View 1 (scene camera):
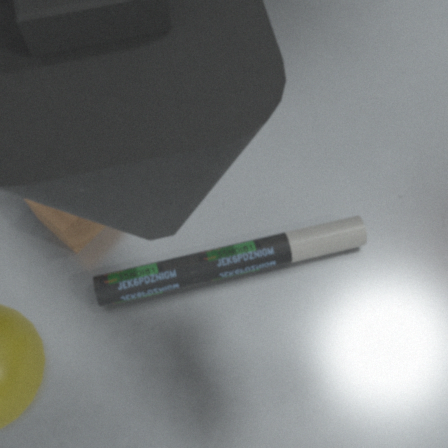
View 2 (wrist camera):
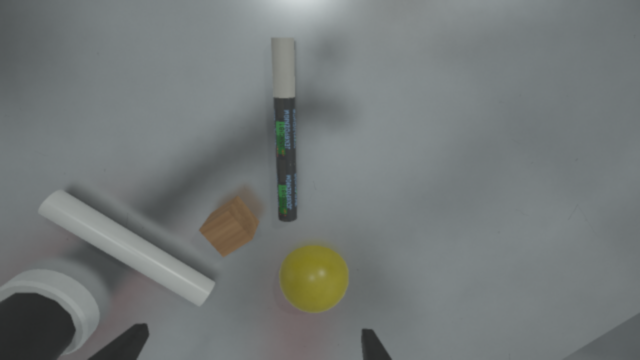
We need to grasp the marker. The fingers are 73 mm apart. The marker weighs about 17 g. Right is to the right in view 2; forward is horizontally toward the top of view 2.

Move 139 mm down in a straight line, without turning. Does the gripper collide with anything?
No
